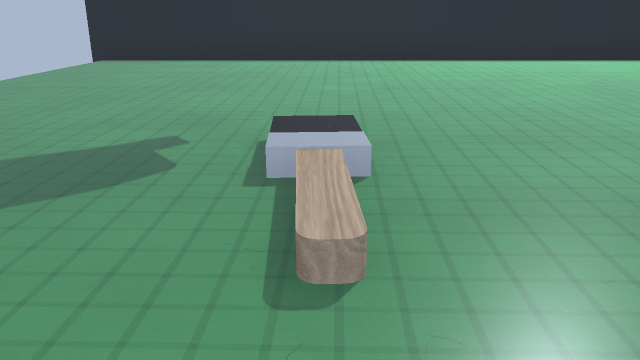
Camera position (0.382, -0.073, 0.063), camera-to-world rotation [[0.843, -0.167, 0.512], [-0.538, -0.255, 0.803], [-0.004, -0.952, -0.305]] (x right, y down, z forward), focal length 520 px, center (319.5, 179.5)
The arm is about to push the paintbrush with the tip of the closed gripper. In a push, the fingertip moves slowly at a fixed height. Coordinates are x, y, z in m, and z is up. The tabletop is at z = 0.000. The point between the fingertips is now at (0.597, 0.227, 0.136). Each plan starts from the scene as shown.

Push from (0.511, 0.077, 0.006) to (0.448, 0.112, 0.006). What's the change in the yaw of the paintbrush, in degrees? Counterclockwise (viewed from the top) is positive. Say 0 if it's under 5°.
-39

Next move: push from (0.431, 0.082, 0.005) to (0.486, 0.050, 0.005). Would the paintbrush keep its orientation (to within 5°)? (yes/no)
no

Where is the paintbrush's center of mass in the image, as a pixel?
(318, 159)

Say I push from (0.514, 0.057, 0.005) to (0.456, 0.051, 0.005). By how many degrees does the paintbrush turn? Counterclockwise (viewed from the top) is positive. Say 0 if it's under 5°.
-15

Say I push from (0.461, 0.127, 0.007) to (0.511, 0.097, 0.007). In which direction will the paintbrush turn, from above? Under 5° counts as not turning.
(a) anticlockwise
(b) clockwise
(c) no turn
b
